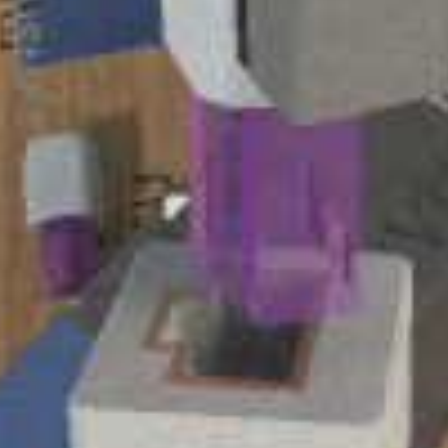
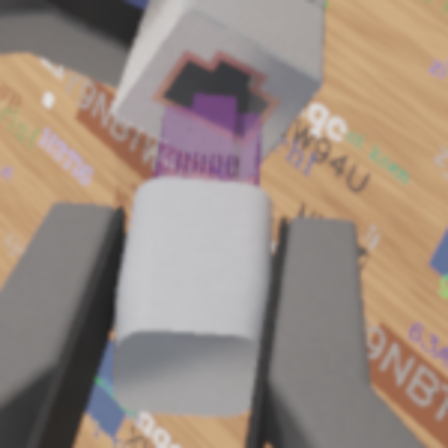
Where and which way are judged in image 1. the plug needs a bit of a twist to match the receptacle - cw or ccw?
cw

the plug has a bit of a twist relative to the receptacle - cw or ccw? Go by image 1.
ccw

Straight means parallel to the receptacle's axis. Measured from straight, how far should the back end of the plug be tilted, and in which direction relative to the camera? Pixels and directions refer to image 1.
4°, toward the camera

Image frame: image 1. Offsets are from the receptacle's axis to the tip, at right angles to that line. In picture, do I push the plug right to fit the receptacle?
No

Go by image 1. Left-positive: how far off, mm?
-2.2 mm

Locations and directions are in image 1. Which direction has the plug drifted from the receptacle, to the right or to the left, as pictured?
It has drifted to the right.
